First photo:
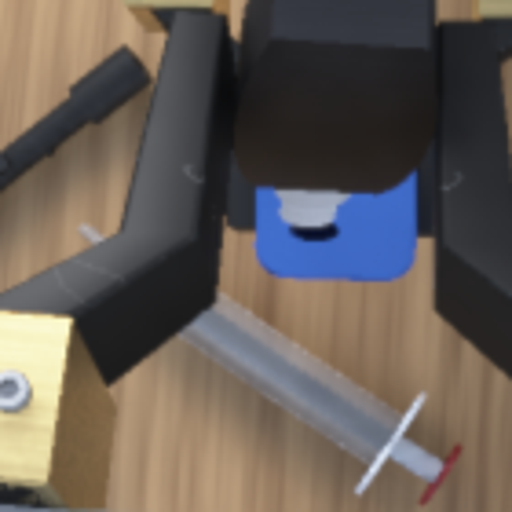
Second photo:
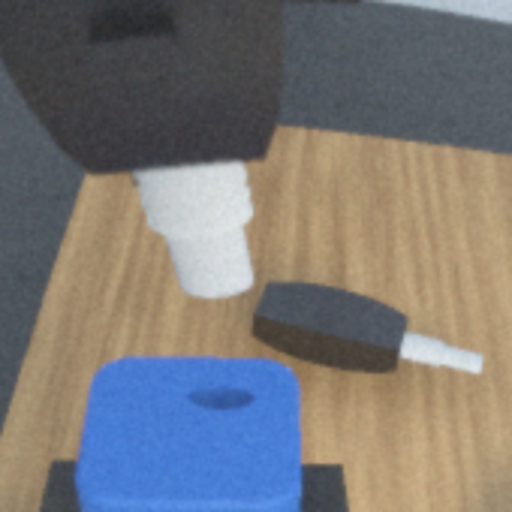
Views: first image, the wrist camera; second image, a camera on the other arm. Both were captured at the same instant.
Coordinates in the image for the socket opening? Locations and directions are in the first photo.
(314, 230)

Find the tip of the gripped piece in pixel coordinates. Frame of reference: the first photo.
(306, 216)

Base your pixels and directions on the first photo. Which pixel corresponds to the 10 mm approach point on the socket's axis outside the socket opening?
(310, 229)

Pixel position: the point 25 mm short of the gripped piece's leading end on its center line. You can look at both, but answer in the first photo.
(318, 159)

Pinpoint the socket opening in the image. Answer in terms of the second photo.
(221, 398)

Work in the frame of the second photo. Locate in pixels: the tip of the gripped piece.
(217, 284)

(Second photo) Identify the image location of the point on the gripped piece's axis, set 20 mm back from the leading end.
(187, 167)

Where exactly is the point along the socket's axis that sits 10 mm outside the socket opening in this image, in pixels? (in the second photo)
(220, 339)

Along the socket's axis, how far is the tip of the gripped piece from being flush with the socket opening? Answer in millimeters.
20 mm

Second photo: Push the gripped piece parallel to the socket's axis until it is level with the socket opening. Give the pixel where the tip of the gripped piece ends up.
(219, 408)

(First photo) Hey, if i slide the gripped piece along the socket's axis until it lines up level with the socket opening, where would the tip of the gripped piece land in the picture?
(315, 219)

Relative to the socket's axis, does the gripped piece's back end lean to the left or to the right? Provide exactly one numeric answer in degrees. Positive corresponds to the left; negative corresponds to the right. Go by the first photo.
-7

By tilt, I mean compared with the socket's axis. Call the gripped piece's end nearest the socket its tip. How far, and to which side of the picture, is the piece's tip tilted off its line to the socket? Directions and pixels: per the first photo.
7° to the left

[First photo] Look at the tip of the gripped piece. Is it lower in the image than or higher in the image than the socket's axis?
higher

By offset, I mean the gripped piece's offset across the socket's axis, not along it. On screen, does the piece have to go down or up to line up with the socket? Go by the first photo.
Down

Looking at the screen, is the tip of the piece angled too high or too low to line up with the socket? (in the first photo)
Too low
